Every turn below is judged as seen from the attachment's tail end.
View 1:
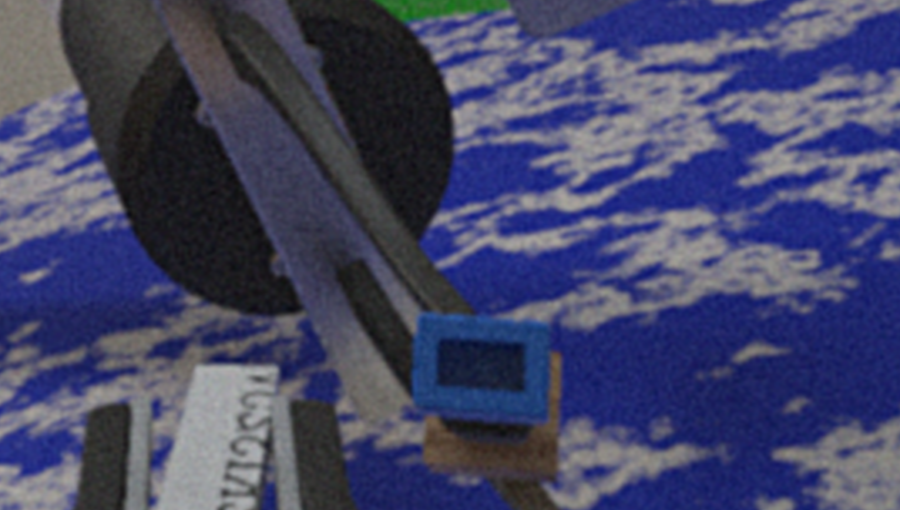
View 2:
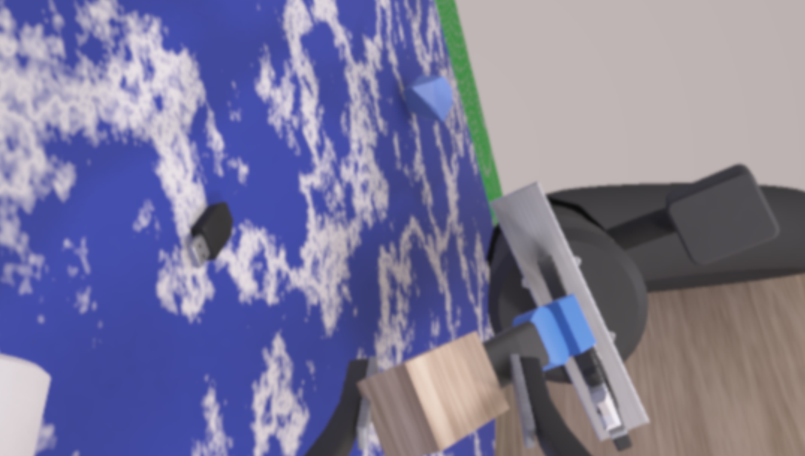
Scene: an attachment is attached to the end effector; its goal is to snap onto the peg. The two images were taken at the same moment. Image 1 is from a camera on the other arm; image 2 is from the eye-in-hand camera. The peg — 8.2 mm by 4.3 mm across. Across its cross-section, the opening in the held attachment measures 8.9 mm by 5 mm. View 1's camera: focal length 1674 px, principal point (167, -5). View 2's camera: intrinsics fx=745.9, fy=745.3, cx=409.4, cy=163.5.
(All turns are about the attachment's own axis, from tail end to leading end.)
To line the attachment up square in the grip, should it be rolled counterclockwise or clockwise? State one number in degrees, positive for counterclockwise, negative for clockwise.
-28
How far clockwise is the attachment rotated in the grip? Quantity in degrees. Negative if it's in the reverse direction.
-28
